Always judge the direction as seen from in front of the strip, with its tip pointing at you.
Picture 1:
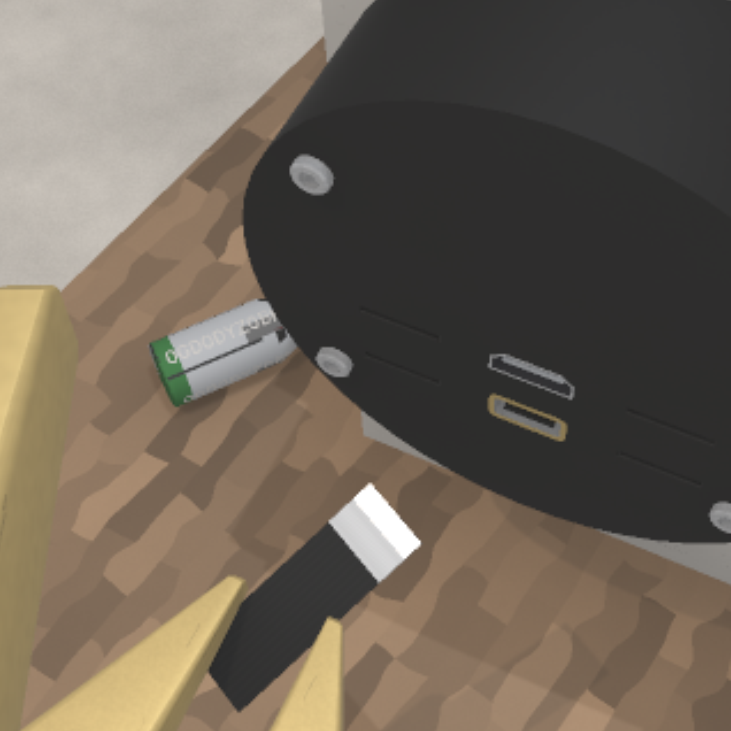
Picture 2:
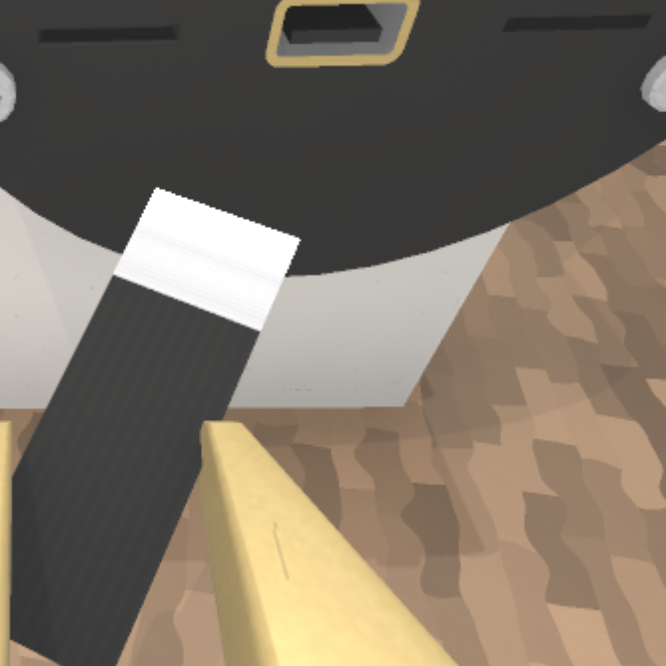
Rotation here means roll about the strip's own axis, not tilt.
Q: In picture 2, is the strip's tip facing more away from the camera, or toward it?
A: Away

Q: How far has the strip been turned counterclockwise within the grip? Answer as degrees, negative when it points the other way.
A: -5

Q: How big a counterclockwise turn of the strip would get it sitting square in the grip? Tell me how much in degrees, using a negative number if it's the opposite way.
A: 5
